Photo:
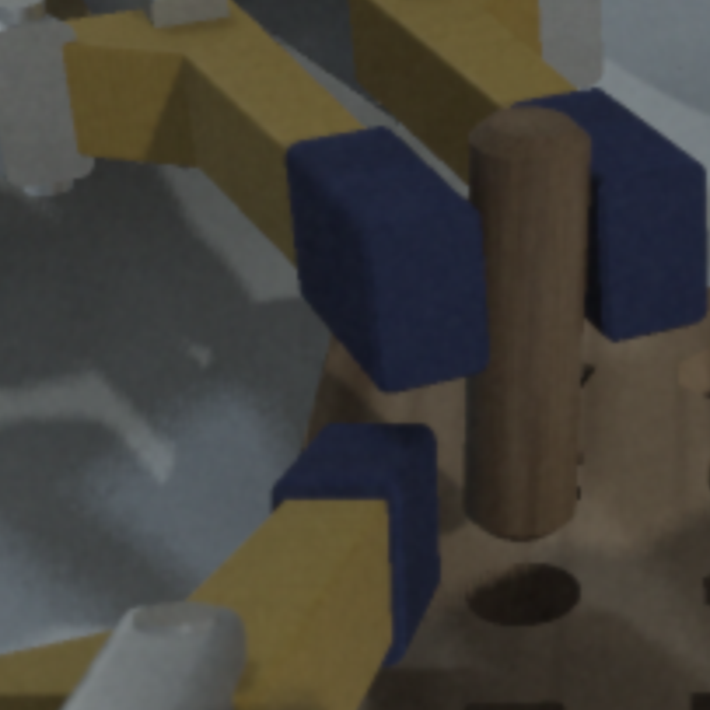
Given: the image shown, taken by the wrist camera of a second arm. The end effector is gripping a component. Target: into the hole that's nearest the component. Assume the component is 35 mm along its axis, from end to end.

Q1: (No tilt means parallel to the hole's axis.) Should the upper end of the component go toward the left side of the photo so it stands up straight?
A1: Yes
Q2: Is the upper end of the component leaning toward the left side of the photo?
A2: No
